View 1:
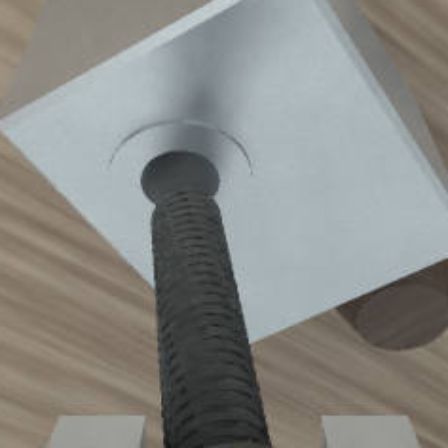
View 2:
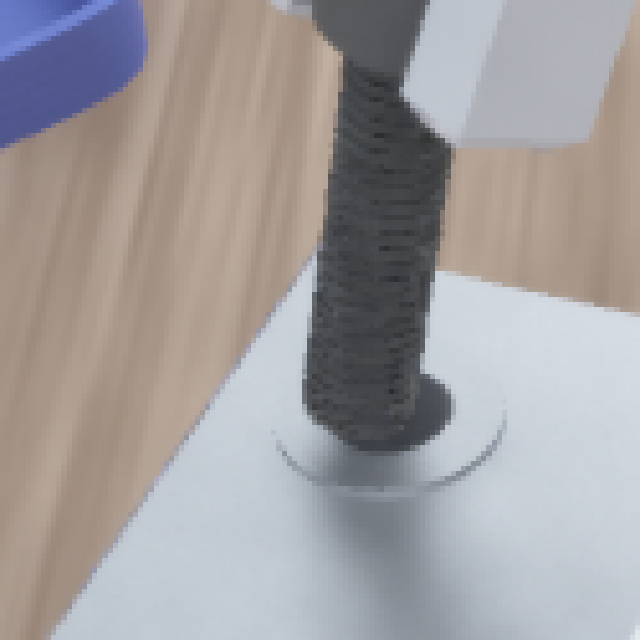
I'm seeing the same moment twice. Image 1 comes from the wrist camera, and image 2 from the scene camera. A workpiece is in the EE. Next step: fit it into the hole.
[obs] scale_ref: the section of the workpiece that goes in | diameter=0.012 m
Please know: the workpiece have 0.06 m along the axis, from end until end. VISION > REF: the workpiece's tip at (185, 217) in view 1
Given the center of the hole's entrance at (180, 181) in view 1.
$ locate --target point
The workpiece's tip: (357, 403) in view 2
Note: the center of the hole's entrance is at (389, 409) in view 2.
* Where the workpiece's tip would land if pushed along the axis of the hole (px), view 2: (360, 432)
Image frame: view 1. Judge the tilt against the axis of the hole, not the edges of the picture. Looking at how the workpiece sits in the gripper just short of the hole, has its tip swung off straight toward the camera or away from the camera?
Its tip has swung 9° away from the camera.
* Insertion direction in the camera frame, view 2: [0.10, 0.68, 0.73]
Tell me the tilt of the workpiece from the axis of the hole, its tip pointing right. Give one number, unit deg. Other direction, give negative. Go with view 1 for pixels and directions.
-6
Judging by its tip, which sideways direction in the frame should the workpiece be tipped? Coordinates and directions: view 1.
Right
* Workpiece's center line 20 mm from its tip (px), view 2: (378, 254)
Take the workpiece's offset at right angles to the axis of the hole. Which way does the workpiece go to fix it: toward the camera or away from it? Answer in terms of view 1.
Toward the camera, 4.2 mm.
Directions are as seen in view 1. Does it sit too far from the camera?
Yes.
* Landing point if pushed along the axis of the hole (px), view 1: (186, 200)
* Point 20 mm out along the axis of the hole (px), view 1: (175, 278)
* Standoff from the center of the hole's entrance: 4.0 mm
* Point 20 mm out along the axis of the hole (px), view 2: (374, 261)
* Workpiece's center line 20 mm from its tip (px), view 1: (197, 305)
